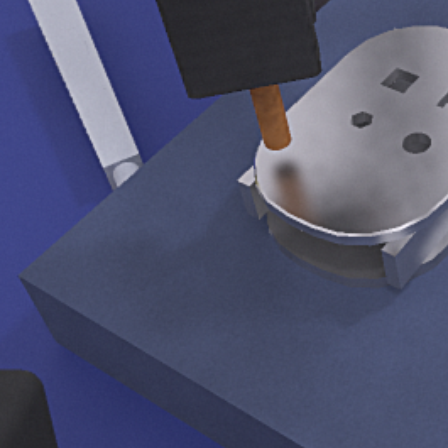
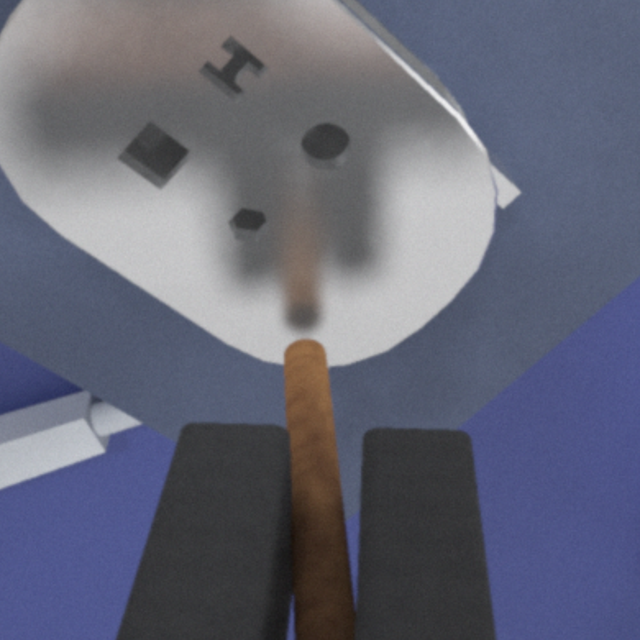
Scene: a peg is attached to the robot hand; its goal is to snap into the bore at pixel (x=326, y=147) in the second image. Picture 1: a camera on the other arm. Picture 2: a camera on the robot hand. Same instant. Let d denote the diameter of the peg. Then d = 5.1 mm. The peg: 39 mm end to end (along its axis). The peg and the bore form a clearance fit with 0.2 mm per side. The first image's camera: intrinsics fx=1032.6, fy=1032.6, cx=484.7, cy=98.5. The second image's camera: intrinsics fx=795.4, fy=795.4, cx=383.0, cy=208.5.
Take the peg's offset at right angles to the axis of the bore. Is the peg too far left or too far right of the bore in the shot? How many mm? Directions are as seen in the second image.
Left, 4.5 mm

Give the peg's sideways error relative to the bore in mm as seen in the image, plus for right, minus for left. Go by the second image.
-4.5 mm

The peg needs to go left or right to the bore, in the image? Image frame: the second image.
Right

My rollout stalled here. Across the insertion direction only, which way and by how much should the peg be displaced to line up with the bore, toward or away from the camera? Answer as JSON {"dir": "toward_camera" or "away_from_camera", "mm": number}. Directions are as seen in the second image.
{"dir": "toward_camera", "mm": 25.3}

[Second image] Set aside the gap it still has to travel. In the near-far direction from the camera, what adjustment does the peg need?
Move it nearer the camera.
